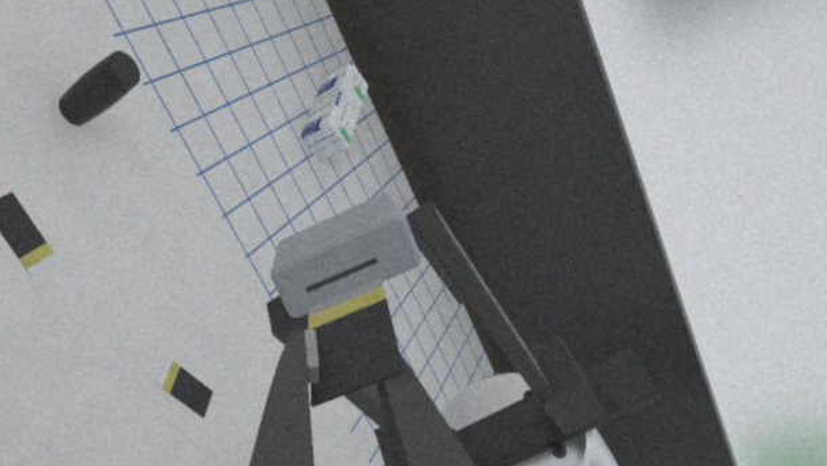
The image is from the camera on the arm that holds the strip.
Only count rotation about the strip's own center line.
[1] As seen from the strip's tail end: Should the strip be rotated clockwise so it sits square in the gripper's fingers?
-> Yes

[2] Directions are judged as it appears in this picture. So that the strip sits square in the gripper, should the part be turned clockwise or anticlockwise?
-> Clockwise

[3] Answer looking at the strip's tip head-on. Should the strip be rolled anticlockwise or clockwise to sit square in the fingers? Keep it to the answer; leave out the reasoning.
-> Anticlockwise
